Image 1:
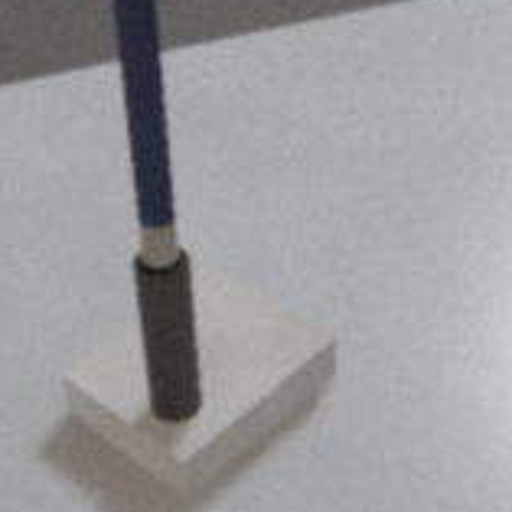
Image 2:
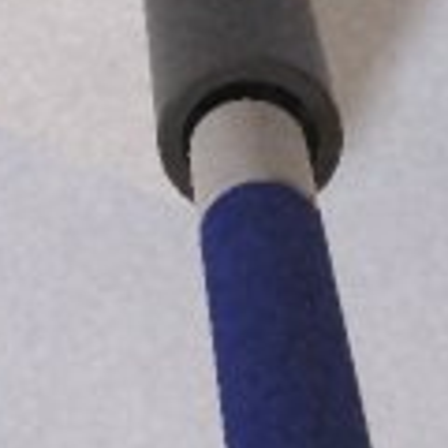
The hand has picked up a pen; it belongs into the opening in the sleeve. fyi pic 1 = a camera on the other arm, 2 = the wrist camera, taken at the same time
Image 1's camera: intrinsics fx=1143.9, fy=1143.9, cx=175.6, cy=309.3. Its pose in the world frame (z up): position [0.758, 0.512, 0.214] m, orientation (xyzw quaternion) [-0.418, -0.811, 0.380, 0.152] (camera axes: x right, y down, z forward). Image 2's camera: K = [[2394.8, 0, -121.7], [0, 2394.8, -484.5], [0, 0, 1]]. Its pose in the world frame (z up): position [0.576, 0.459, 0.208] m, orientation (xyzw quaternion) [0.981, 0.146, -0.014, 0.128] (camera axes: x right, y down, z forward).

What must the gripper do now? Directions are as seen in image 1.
It's lined up and straight, so push it straight in.
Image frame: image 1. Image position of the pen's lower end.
(161, 259)
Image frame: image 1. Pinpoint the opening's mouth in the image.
(161, 260)
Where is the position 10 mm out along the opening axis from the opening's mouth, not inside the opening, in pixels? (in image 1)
(157, 223)
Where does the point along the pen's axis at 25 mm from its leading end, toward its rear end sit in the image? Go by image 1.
(151, 163)
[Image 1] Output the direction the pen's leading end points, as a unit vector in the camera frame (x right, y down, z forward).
[0.07, 0.74, 0.66]
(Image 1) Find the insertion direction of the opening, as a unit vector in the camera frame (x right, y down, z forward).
[0.07, 0.74, 0.66]
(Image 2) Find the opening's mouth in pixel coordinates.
(250, 142)
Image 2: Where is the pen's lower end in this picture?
(246, 145)
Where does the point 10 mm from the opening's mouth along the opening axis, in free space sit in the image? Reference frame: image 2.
(263, 219)
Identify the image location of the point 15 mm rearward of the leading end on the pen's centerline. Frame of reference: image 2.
(267, 264)
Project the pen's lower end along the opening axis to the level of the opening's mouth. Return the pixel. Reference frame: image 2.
(246, 144)
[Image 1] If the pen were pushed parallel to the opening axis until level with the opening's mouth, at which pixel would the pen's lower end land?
(161, 259)
